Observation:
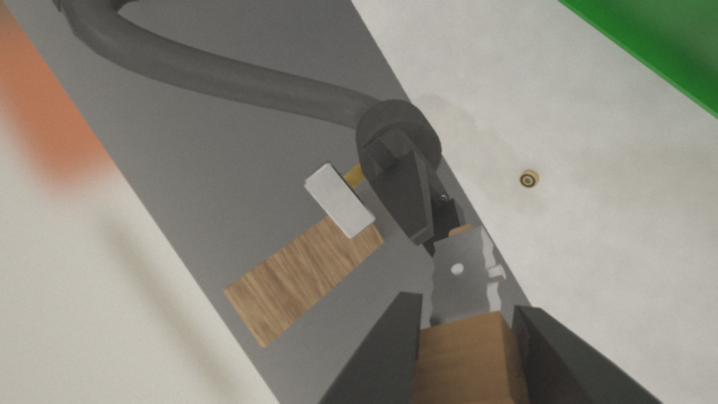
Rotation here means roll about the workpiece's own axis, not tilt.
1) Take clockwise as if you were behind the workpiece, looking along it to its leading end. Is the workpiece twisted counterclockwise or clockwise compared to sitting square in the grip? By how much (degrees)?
Counterclockwise, 32°

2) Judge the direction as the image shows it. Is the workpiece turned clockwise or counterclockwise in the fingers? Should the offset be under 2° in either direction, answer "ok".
Counterclockwise
